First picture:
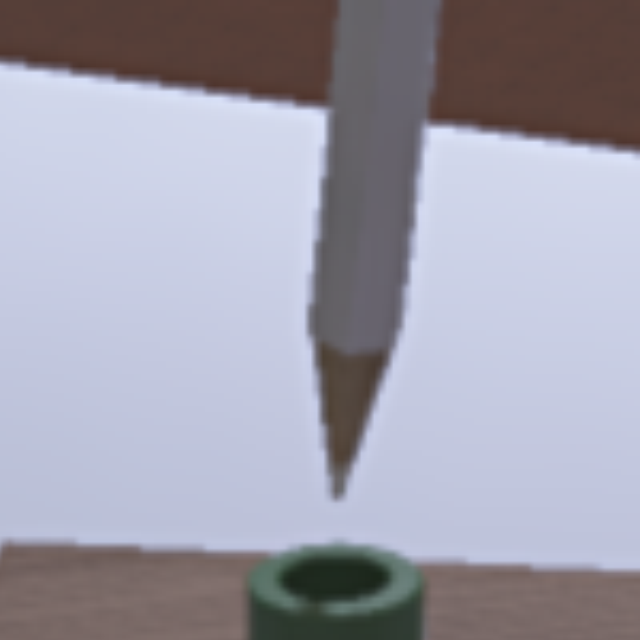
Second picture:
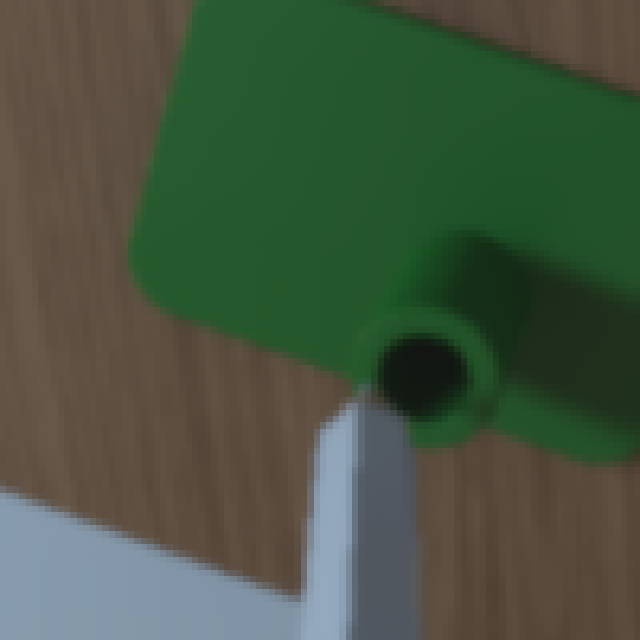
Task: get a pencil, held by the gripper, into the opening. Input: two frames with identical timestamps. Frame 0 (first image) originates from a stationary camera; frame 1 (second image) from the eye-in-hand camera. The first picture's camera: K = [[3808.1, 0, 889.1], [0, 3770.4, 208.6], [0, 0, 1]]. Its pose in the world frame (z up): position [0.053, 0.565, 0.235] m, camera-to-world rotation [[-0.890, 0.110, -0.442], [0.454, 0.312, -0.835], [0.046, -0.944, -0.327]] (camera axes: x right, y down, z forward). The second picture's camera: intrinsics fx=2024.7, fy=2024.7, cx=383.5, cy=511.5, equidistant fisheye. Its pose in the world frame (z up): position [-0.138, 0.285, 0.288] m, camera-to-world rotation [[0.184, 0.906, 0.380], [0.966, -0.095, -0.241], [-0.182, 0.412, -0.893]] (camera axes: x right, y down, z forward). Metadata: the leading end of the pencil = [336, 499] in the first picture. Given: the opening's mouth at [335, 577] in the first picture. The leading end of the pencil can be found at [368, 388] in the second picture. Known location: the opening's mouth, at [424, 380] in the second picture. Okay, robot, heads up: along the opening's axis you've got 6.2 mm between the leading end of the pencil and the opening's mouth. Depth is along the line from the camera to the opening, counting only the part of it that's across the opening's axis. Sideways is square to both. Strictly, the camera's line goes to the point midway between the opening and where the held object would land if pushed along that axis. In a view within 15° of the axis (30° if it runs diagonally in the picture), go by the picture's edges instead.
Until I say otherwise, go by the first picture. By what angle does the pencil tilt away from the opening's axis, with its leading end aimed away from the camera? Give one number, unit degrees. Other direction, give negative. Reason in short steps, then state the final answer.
If it were straight, the pencil would be seen about 66° from end-on
It's seen about 57° from end-on
Its back end leans 66 - 57 = 9° nearer to the camera, so its leading end points further from the camera
Answer: 9

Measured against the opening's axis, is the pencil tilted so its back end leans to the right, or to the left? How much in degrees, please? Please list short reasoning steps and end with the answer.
Leading end at [336, 499]
50 mm back along its center line: [384, 62]
If it were straight, that would be at [335, 26]
The difference has a component of 47.8 px to the right
At about 10.59 px/mm, that's 47.8 / 10.59 = 4.5 mm
Its back end leans asin(4.5 / 50) = 5° that way, so its leading end points to the left
Answer: 5° right

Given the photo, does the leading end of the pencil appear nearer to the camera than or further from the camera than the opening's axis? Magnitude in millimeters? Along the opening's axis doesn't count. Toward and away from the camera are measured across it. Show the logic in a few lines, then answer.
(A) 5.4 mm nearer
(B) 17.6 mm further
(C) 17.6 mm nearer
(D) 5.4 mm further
The first picture: leading end at [336, 499], opening at [335, 577]
The second picture: leading end at [368, 388], opening at [424, 380]
Let g be the gap along the axis, d the offset away from the first picture's camera, and s the offset to the right in the first picture
s ≈ 0.2 mm
In the first picture it looks 8.0 mm out along the axis: 0.91 g + 0.42 d = 8.0
In the second picture it looks -5.3 mm across the axis (right is positive): -0.97 d - 0.25 s = -5.3
Solving: g = 6.3 mm, d = 5.4 mm
Answer: D
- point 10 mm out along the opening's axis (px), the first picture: [334, 486]
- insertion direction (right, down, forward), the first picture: [-0.05, 0.94, 0.33]
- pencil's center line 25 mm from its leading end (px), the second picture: [366, 463]
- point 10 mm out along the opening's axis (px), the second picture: [409, 412]
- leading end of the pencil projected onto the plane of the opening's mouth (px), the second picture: [378, 369]
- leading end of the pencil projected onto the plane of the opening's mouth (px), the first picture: [336, 555]

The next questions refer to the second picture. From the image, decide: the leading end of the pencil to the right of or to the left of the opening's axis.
left

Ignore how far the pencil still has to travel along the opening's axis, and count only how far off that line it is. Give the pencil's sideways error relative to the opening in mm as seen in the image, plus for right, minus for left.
-5.3 mm
